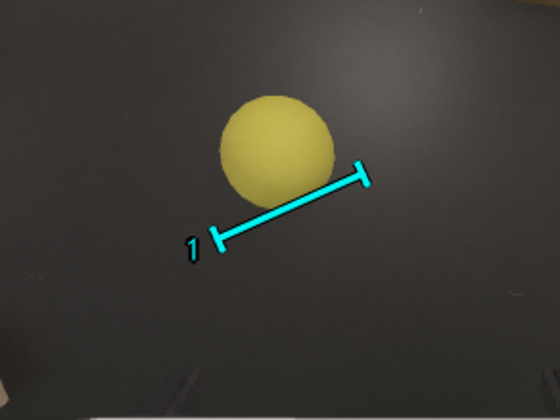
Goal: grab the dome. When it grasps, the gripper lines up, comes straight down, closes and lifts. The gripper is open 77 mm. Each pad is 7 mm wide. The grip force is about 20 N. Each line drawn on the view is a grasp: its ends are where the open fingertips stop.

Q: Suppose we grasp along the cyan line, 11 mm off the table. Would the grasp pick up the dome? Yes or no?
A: No
